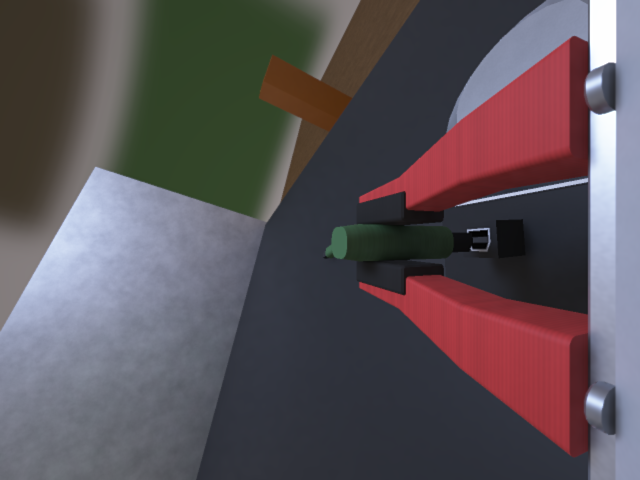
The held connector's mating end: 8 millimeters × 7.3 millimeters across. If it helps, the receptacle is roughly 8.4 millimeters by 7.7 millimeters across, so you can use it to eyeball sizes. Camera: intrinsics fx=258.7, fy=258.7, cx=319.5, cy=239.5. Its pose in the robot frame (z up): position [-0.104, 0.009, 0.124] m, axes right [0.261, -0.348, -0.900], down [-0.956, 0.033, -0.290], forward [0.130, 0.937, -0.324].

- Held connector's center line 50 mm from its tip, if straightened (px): [347, 251]

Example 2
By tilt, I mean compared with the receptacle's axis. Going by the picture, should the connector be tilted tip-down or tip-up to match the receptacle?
tip-up

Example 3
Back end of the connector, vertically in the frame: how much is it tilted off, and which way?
3°, up

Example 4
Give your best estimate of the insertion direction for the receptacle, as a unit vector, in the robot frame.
[0.34, 0.00, -0.94]
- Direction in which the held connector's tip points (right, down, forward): [0.94, 0.00, 0.35]

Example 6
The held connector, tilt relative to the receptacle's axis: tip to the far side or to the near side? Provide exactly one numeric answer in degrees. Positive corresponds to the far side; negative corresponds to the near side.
0
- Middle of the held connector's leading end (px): [463, 242]

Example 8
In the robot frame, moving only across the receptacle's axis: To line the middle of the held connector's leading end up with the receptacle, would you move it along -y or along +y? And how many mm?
+y, 1 mm
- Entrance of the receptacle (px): [478, 239]

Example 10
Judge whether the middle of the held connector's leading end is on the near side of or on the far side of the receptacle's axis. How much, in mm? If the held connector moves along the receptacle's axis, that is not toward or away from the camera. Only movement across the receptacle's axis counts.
Near side, 1 mm

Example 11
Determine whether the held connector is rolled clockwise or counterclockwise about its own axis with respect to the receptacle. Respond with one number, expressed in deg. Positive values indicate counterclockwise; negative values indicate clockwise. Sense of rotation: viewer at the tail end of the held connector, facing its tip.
-2

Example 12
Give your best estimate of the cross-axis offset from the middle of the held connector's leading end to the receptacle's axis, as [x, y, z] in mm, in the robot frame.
[0.4, 0.6, 0.1]
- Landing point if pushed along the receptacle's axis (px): [480, 241]
